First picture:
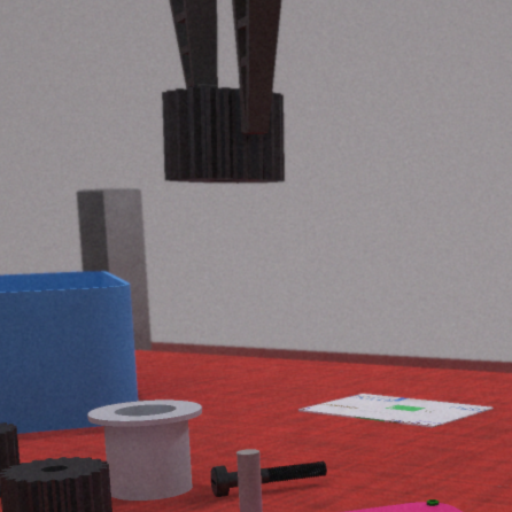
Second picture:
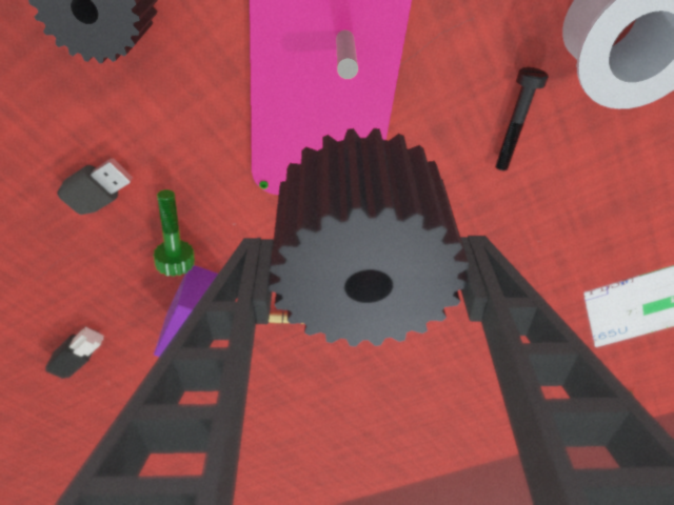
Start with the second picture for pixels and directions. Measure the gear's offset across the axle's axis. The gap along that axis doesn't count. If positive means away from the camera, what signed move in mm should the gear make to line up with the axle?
+2.7 mm
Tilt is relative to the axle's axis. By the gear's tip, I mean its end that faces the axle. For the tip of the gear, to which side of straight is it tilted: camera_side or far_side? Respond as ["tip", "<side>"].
["tip", "camera_side"]
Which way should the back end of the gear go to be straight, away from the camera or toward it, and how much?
Toward the camera, 2 degrees.
